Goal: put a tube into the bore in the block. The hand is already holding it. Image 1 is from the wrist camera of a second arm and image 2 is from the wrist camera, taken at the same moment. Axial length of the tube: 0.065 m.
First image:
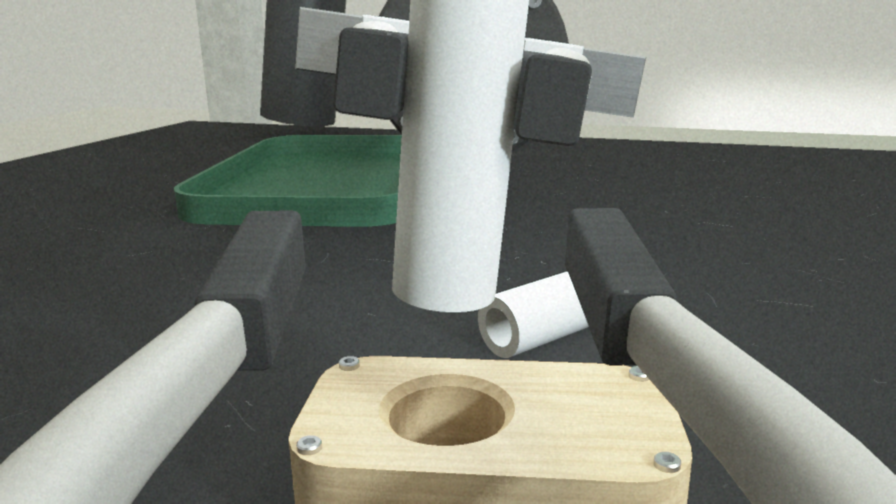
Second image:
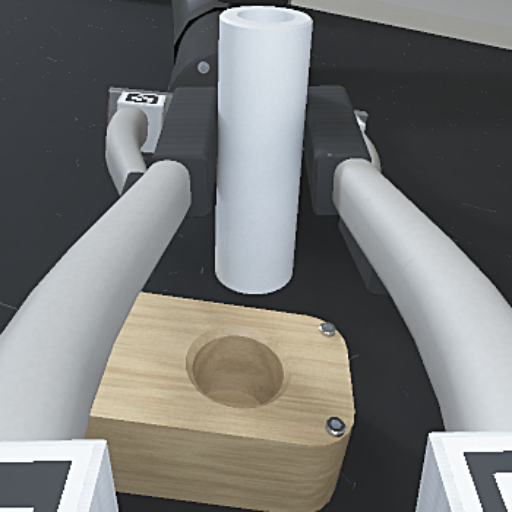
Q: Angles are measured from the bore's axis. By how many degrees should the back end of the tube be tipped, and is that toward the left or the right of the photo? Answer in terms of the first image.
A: 6°, toward the left.

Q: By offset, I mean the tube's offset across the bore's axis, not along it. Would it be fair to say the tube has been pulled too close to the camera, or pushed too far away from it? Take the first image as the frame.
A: pulled

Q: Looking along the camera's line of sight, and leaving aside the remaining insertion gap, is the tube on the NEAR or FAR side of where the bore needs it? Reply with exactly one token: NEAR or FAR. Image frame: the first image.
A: NEAR
